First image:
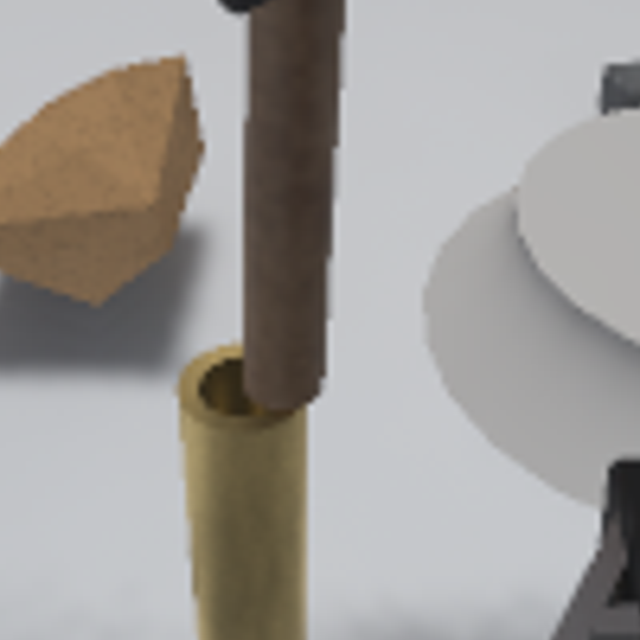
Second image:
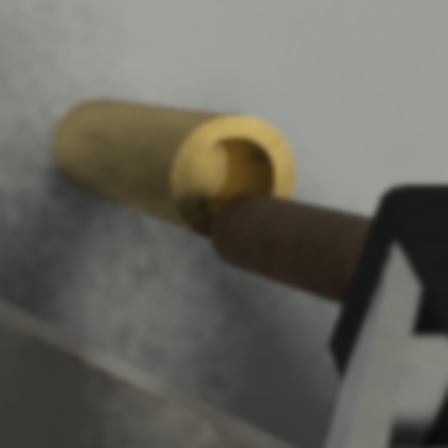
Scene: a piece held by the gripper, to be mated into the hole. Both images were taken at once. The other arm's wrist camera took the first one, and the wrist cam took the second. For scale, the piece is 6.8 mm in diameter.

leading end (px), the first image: [283, 382]
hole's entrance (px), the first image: [242, 386]
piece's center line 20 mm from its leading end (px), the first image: [289, 182]
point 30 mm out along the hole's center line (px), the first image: [234, 88]
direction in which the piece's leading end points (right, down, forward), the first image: [-0.06, 0.64, 0.77]
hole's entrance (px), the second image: [233, 179]
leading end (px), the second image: [247, 230]
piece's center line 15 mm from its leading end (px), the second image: [319, 250]
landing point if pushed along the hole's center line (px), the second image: [237, 227]
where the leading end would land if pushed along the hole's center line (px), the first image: [283, 405]
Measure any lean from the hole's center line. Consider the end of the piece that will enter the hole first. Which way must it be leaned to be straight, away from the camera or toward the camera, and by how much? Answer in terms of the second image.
Away from the camera, 2°
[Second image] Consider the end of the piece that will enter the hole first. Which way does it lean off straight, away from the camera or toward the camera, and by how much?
Toward the camera, 2°
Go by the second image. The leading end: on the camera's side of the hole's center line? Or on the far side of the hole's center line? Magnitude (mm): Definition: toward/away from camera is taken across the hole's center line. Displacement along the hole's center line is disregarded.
far side, 1.8 mm
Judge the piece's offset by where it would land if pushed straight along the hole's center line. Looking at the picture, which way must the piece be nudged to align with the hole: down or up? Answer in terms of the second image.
Up
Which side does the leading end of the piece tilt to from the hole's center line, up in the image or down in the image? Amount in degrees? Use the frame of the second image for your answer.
down, 1°
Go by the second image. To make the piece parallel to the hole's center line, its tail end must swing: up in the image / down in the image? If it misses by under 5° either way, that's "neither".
neither
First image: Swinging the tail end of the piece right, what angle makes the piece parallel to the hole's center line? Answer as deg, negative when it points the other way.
-1
